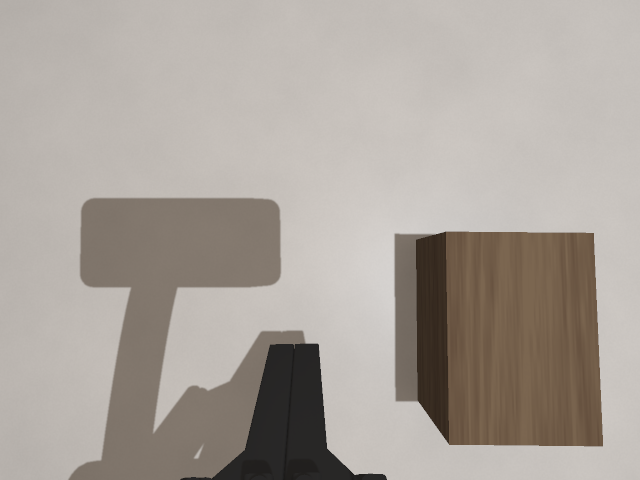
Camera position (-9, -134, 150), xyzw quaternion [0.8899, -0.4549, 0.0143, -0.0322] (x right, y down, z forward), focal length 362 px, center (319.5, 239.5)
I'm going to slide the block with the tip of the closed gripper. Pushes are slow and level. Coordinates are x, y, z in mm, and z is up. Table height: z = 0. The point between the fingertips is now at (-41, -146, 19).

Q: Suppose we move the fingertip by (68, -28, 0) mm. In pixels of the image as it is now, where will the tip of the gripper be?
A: (468, 250)

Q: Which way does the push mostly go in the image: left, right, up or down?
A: right

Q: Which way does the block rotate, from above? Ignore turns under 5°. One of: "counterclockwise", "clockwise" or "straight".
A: clockwise
